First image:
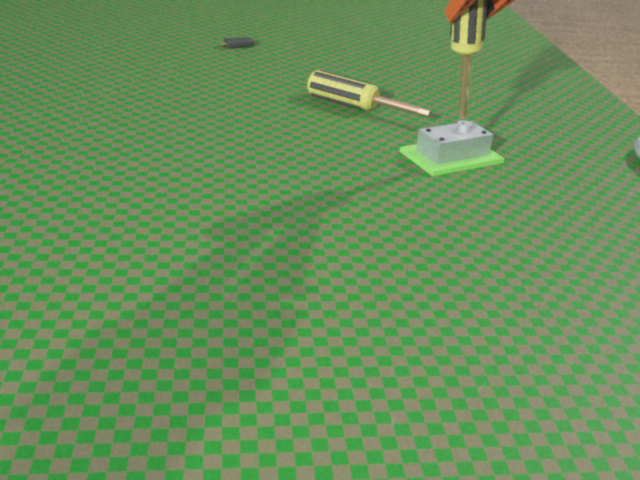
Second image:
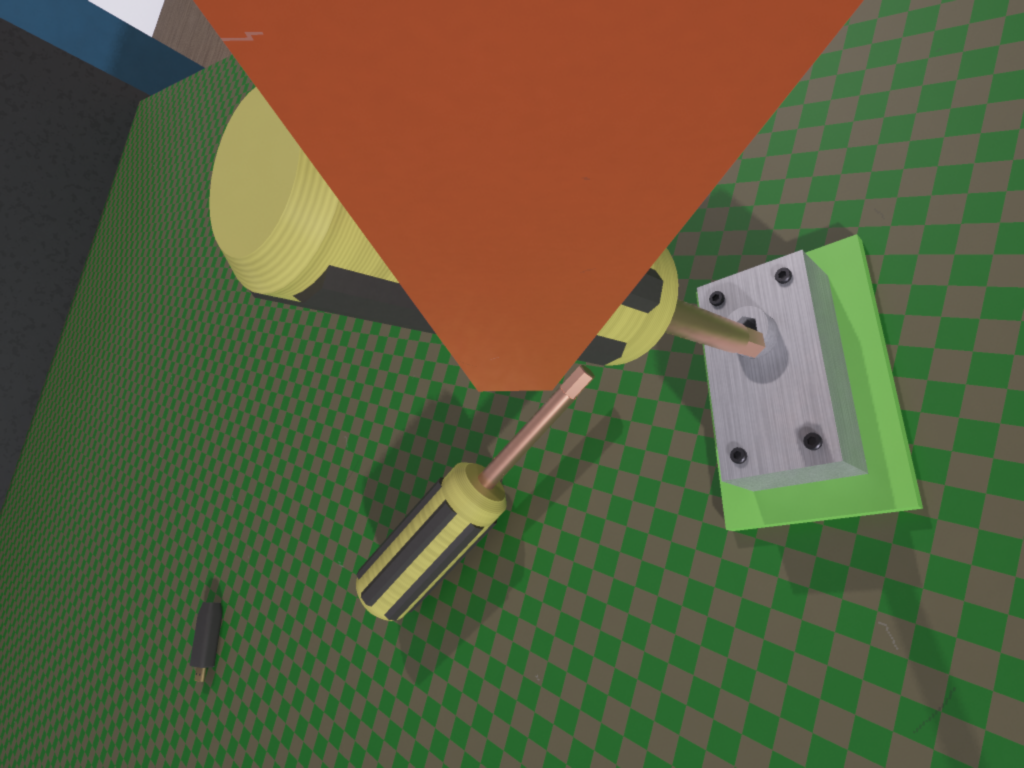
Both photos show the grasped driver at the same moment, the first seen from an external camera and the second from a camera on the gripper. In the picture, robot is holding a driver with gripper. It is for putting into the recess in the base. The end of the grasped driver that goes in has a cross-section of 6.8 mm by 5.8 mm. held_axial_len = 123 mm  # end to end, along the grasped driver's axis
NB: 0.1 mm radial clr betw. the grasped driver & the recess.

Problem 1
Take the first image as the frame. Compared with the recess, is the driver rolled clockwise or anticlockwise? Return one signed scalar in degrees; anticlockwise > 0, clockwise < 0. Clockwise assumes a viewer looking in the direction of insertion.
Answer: 0

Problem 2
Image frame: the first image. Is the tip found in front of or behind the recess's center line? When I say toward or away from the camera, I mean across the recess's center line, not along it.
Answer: In front

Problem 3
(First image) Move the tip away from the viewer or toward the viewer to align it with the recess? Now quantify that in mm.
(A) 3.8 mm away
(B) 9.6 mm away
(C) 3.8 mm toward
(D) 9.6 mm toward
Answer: B

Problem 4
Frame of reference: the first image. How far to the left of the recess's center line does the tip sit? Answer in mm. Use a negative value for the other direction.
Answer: 3.1

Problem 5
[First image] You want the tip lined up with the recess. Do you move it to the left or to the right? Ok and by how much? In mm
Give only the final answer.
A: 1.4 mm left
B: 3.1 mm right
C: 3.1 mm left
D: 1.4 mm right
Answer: B

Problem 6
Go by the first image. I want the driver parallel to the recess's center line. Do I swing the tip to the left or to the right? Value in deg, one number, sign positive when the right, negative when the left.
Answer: -7

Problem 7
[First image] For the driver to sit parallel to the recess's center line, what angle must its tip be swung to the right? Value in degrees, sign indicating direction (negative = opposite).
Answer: -7
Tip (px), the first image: [462, 115]
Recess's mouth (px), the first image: [465, 123]
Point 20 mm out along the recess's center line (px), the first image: [469, 100]
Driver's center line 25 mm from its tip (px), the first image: [464, 87]
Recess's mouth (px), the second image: [744, 328]
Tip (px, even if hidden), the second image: [752, 344]
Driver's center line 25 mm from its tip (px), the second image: [703, 327]
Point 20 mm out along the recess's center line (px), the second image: [707, 302]
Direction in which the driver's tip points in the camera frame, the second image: [0.66, 0.10, 0.75]
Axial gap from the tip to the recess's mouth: 9.7 mm
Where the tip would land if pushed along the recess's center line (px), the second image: [769, 355]
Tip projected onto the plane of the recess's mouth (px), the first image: [460, 127]
